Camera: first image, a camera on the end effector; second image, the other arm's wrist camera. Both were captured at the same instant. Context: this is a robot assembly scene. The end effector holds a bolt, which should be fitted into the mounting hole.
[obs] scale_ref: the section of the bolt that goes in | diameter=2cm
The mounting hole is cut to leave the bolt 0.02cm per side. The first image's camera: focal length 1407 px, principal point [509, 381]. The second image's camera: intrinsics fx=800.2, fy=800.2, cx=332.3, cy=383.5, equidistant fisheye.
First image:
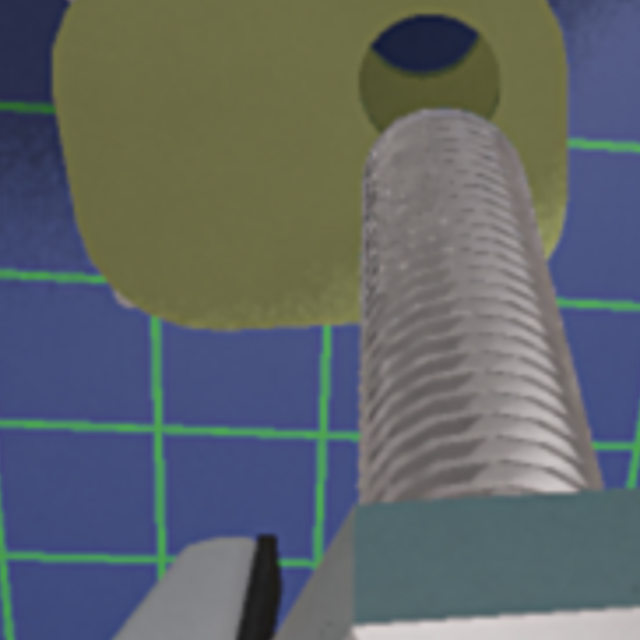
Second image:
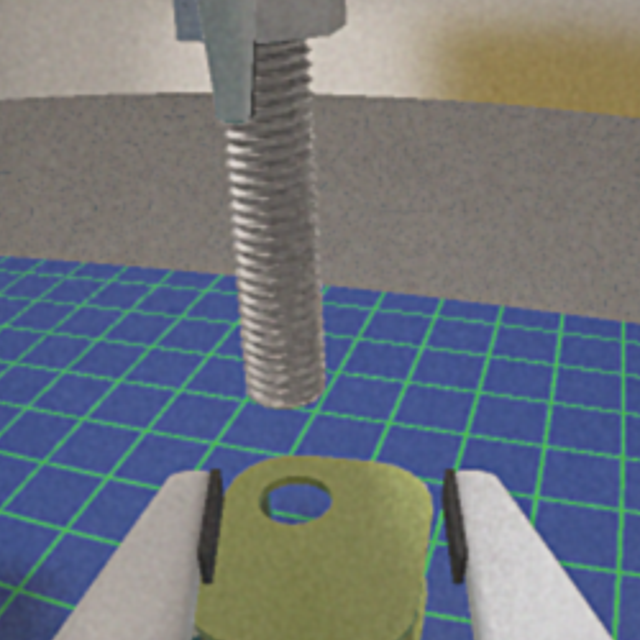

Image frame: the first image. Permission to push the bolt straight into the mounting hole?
Yes. It's lined up and straight, so guide it straight in.
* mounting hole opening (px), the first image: [430, 85]
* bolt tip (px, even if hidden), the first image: [443, 183]
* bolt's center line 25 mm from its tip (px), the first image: [454, 276]
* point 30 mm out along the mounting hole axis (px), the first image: [440, 164]
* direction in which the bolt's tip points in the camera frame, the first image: [-0.09, -0.51, 0.86]
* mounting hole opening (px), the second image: [295, 499]
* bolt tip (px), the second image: [286, 388]
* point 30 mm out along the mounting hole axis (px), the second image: [288, 409]
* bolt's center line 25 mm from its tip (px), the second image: [280, 299]
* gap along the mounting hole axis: 36.2 mm
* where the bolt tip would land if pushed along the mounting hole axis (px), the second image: [295, 498]
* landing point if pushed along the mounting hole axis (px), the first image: [430, 85]
